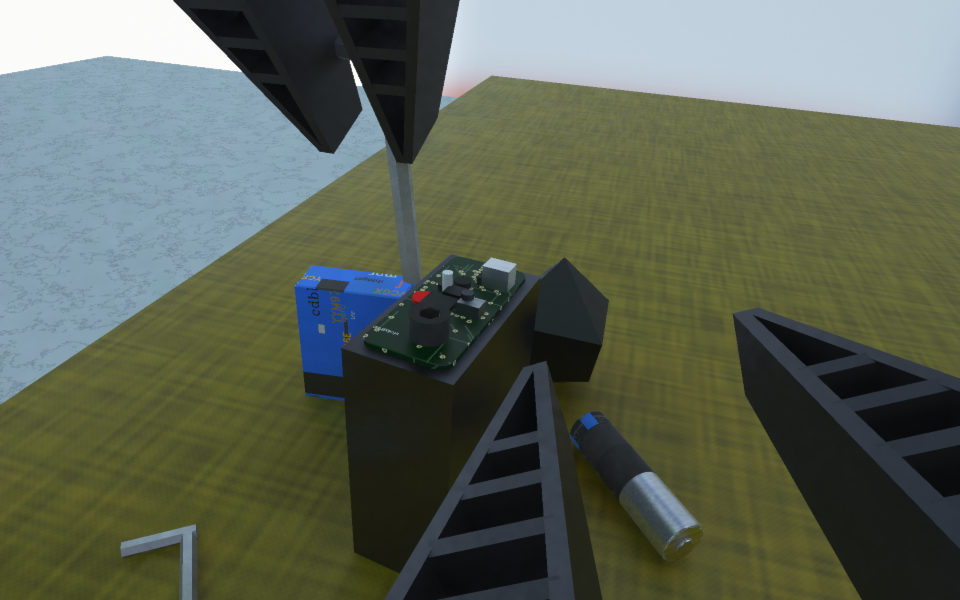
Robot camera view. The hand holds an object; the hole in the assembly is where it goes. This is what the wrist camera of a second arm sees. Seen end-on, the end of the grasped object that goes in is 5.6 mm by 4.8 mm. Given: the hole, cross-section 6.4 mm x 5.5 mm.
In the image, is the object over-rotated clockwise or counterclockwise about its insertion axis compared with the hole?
clockwise
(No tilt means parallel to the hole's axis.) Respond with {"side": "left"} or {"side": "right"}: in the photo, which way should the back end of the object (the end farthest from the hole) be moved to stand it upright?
{"side": "right"}
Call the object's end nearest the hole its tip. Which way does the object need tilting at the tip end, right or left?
Left
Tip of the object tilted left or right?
Right
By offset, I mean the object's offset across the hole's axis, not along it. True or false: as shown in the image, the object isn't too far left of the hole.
False
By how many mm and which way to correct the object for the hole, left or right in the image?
4.9 mm right
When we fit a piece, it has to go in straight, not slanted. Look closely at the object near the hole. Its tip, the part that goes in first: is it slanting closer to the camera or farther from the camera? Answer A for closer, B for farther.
B
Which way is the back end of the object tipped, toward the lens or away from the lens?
Toward the lens
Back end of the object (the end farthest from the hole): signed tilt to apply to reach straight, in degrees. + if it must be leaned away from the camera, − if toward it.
7°
